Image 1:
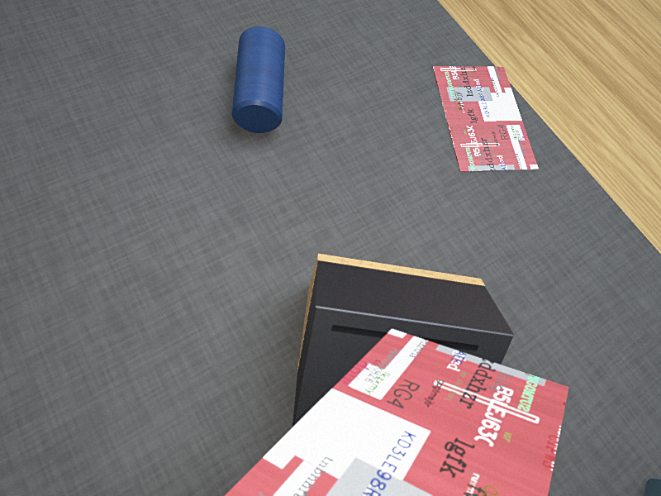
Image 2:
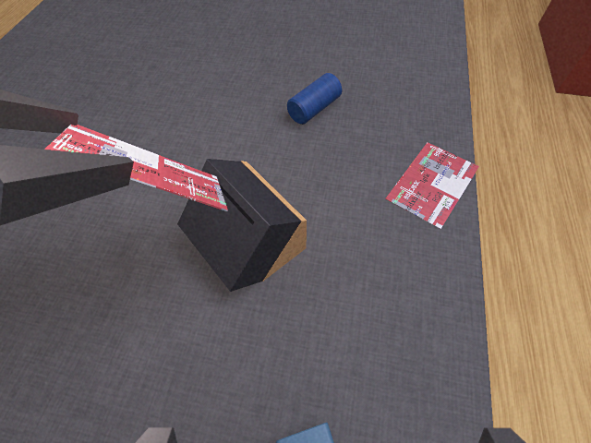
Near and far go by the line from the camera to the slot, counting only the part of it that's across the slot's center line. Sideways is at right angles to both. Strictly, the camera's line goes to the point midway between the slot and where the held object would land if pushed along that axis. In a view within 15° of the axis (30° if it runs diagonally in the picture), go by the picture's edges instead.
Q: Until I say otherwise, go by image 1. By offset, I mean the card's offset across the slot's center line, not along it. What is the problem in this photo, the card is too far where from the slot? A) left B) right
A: B
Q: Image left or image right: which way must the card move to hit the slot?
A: Image left
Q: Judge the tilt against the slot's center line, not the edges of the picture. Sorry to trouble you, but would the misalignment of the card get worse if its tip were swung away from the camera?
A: Yes
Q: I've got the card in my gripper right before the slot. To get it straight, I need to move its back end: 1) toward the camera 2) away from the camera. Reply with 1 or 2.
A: 2
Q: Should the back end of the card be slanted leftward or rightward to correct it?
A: It should be slanted rightward.
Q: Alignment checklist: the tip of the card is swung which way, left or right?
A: right
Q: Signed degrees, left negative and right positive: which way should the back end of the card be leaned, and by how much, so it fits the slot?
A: +28°
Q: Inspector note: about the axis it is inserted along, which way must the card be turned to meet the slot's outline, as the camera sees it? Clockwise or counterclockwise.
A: clockwise
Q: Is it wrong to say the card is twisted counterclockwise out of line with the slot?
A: No
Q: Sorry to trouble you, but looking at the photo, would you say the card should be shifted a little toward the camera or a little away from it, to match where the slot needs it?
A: away
